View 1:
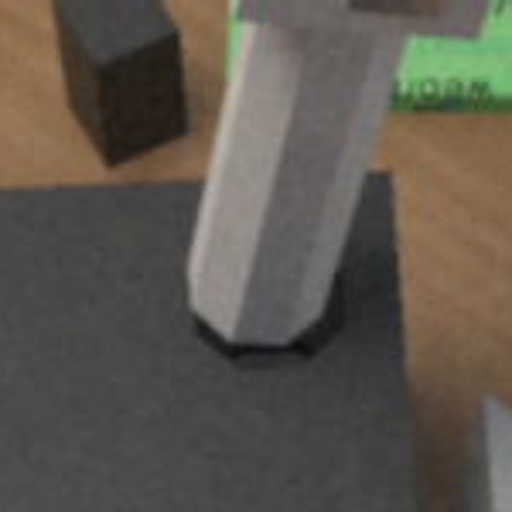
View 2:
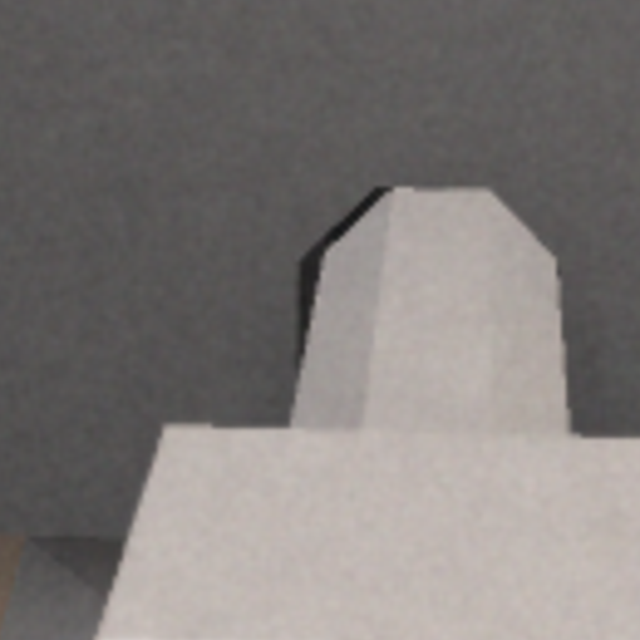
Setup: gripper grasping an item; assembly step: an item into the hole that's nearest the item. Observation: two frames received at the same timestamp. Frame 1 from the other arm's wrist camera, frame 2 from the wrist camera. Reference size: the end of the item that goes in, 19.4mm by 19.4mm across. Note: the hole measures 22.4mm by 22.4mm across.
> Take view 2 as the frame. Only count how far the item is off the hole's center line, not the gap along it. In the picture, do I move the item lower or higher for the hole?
Move it lower in the picture.

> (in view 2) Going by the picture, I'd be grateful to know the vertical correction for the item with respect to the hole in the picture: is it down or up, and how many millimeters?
Down, 2 mm

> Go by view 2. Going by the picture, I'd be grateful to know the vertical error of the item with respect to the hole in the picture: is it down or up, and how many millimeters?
Up, 2 mm

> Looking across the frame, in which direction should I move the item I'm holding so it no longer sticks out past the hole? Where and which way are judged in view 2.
To the left.

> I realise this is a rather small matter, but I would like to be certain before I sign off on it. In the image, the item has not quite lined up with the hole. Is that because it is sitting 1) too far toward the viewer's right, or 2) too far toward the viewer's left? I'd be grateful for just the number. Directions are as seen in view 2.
1

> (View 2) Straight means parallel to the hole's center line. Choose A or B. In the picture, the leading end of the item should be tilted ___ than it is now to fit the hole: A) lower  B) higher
A
